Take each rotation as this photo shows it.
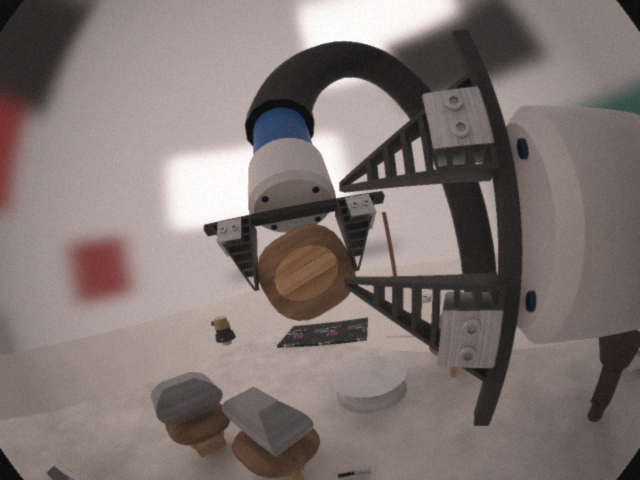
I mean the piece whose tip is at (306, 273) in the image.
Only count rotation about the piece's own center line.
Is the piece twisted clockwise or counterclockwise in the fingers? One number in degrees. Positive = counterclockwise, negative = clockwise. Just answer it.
+20
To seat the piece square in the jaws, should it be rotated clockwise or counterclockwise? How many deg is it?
clockwise, 20 degrees
